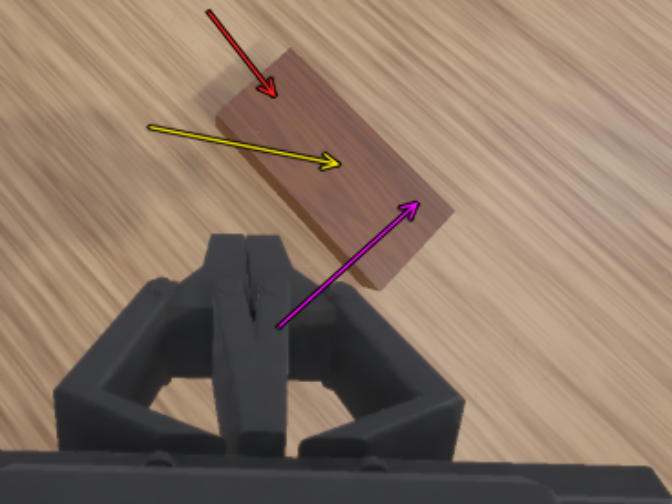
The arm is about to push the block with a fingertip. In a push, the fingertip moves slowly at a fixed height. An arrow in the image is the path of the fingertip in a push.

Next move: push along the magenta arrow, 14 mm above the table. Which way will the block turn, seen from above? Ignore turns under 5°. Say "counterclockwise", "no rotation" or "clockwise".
counterclockwise
